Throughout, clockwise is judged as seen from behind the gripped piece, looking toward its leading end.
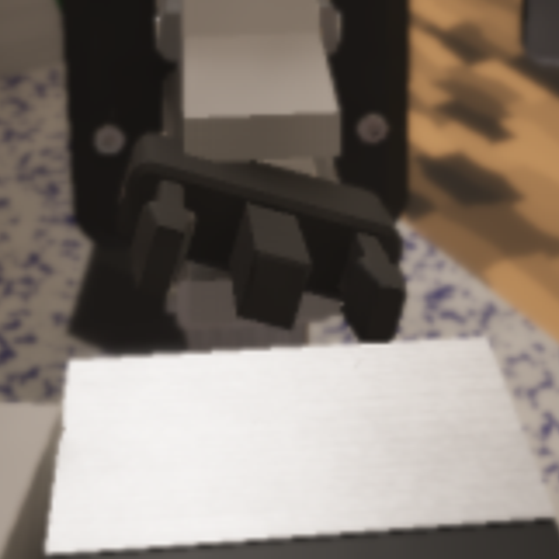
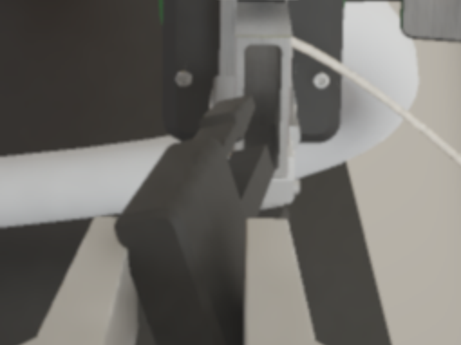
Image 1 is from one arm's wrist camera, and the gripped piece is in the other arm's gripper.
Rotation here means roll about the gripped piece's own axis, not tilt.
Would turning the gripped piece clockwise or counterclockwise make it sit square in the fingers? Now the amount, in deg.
18° clockwise
